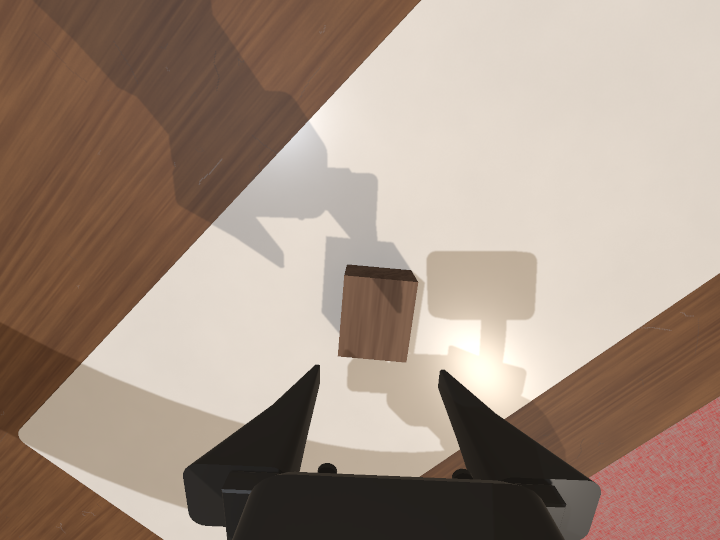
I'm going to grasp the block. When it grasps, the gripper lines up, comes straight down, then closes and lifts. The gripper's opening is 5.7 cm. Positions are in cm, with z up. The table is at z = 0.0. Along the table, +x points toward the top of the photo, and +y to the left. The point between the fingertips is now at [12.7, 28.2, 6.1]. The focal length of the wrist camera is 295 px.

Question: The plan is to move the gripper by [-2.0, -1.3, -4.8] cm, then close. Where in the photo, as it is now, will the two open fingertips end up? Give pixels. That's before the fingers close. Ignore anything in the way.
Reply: [351, 357] and [438, 360]

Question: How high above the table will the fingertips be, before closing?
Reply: 1.3 cm

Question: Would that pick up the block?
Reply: No
